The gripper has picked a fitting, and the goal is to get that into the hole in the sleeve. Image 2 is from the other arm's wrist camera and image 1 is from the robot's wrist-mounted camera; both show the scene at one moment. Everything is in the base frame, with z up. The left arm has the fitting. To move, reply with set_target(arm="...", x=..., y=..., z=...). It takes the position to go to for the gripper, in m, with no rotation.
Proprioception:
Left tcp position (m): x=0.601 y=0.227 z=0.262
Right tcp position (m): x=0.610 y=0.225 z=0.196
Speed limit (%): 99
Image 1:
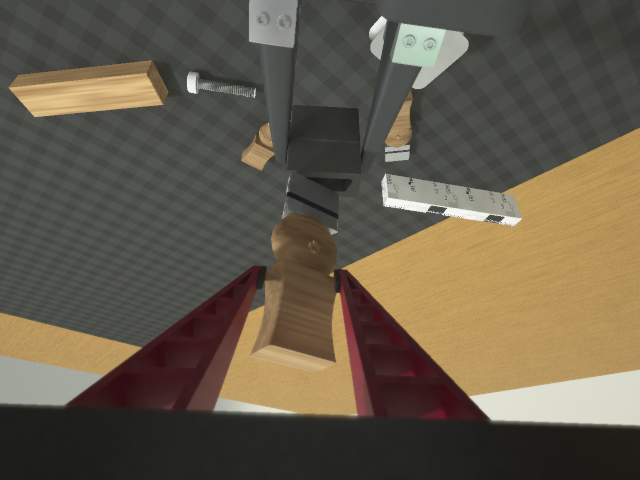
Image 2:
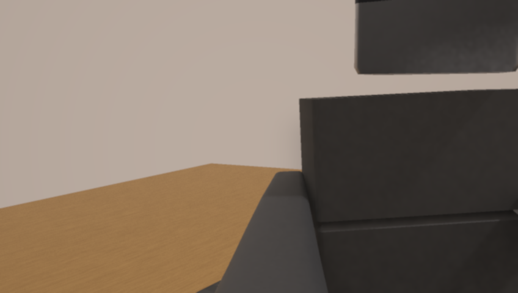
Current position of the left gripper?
x=0.601 y=0.227 z=0.262

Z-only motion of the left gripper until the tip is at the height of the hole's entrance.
set_target(arm="left", x=0.601, y=0.227, z=0.259)
